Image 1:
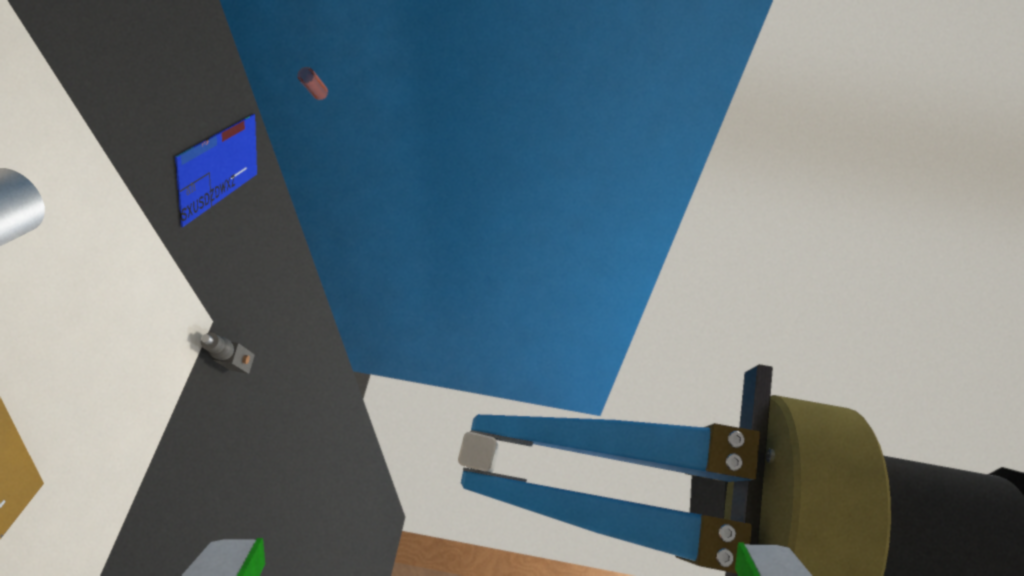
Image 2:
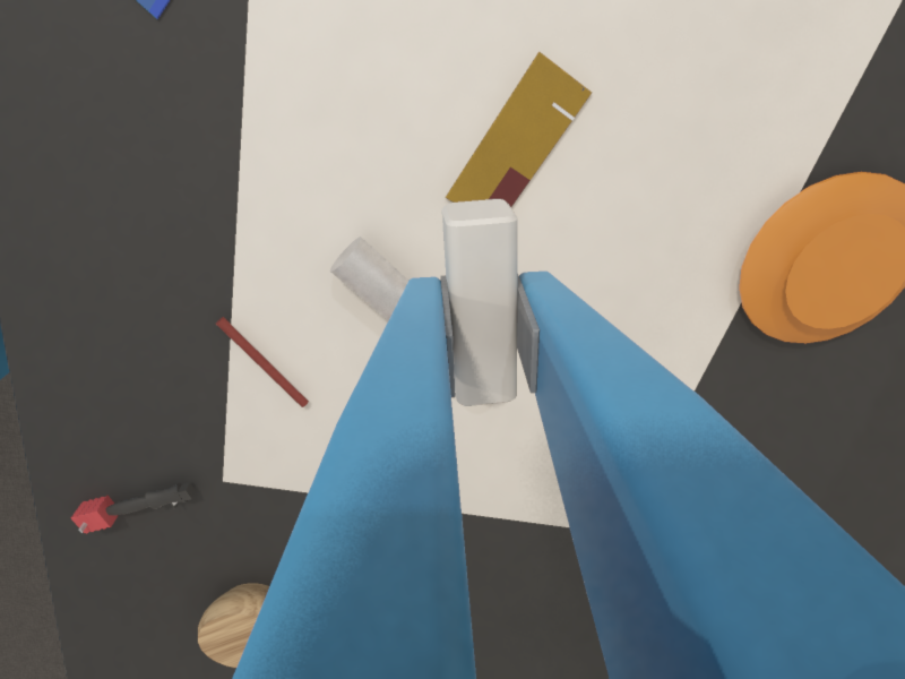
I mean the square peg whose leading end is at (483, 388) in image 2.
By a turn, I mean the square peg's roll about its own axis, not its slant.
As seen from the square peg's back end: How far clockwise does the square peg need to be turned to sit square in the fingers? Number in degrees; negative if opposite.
+3
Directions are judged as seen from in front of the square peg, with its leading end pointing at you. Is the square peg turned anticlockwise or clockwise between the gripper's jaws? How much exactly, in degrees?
clockwise, 3 deg
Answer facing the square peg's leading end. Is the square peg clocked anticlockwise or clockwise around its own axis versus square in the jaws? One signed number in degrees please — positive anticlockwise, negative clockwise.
-3
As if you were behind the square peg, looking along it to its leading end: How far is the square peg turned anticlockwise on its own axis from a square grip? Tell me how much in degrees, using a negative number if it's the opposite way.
+3
